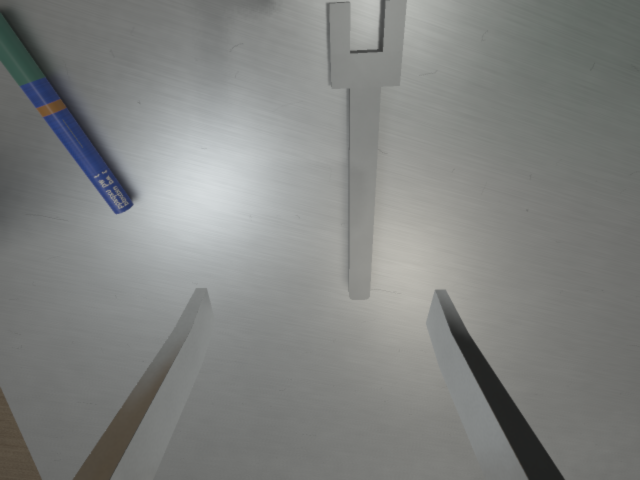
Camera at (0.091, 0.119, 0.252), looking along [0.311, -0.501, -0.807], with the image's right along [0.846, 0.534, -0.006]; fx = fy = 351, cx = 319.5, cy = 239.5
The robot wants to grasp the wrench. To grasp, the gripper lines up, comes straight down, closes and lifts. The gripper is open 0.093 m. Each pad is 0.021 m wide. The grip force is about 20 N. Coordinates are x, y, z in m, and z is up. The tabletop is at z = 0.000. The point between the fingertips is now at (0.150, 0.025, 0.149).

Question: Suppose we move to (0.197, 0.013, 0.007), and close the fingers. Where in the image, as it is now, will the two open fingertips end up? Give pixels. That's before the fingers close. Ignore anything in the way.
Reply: (305, 206) and (420, 207)

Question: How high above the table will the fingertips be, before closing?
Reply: 0.007 m

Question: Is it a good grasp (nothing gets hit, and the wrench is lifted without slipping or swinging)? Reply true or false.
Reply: true
